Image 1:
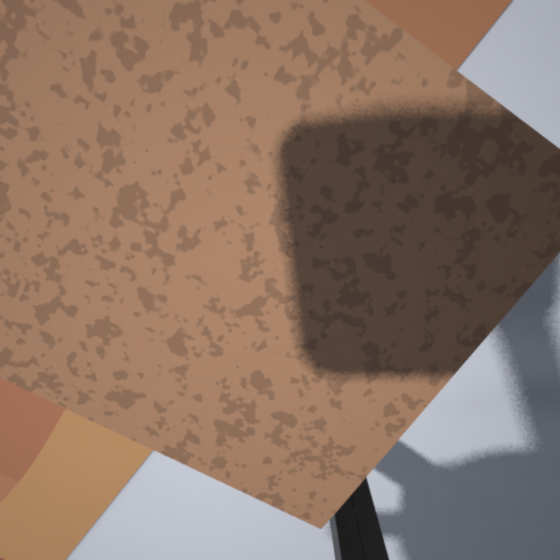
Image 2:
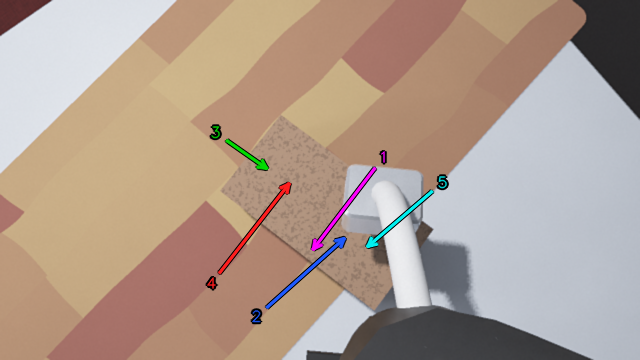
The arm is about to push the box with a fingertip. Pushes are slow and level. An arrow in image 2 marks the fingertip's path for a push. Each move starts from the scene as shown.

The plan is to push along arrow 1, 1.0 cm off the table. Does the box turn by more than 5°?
Yes.

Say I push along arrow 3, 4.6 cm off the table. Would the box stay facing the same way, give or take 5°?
Yes
